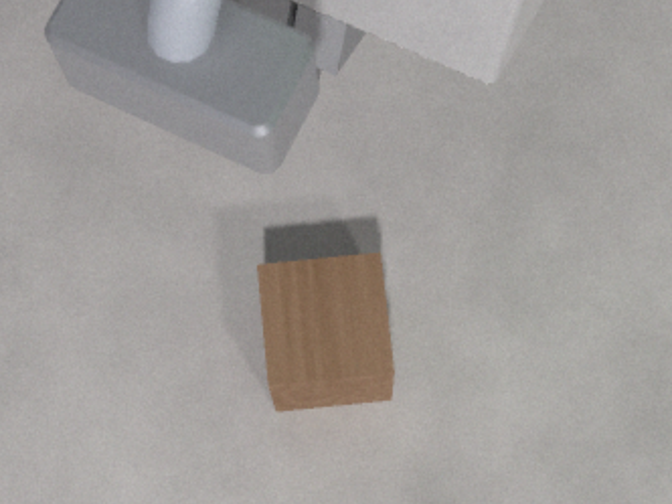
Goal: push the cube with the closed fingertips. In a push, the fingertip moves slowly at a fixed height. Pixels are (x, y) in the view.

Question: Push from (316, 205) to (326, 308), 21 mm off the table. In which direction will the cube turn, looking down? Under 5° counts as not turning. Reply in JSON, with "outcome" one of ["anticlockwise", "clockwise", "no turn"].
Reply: {"outcome": "no turn"}

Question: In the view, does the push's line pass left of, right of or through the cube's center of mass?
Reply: Through it

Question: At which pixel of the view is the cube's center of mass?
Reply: (326, 334)

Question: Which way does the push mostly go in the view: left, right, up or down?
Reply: down
